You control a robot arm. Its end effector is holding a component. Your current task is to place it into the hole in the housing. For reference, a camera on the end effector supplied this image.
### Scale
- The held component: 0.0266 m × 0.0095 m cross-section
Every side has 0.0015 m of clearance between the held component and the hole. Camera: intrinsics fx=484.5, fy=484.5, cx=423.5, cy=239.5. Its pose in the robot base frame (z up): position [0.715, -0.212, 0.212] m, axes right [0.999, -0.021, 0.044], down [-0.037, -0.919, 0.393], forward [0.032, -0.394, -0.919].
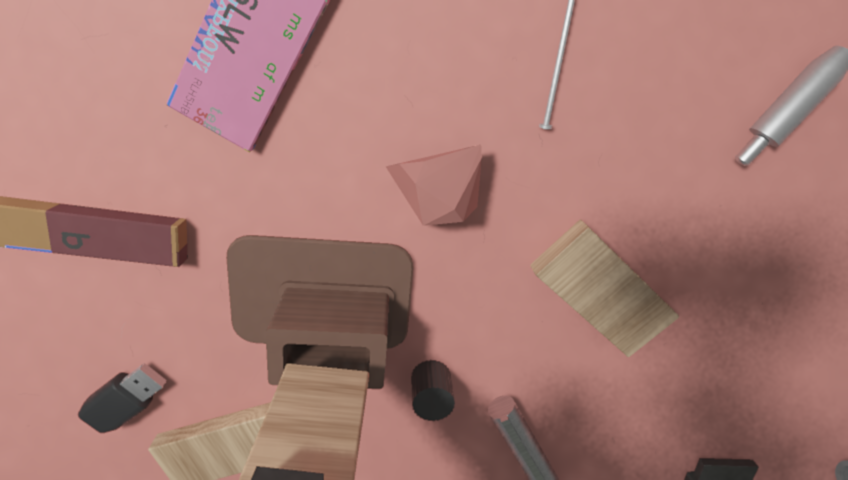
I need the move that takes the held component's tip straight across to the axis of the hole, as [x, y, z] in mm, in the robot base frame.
[-1.7, -0.1, 0.0]

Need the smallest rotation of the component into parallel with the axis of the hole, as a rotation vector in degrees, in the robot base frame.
[2, 2, 0]

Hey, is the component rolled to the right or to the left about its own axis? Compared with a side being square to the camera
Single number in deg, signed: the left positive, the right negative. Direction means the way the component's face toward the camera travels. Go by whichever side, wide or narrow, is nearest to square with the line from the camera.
9.0

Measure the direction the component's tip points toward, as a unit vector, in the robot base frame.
[0.03, -0.04, -1.00]

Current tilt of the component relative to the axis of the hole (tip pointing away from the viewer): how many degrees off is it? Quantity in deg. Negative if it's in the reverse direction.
1.6

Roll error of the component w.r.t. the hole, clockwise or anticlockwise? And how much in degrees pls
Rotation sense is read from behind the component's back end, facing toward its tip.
clockwise, 2.6°

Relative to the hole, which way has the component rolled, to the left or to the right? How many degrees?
right, 2.6°

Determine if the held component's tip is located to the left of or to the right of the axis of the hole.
right

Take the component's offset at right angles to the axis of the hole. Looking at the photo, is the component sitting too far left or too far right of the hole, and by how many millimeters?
Too far right, 1.6 mm

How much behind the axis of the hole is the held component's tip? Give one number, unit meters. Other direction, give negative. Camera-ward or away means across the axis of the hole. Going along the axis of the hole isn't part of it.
-0.0005

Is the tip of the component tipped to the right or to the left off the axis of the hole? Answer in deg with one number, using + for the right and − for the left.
2.1

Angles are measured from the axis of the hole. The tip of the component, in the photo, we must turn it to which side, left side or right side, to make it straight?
left
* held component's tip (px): (327, 379)
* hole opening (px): (326, 360)
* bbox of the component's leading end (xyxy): [285, 363, 369, 395]
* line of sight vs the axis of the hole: 37.8°
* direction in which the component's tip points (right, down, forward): [-0.02, -0.36, 0.93]
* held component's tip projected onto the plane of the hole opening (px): (331, 359)
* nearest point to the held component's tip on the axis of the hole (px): (322, 379)
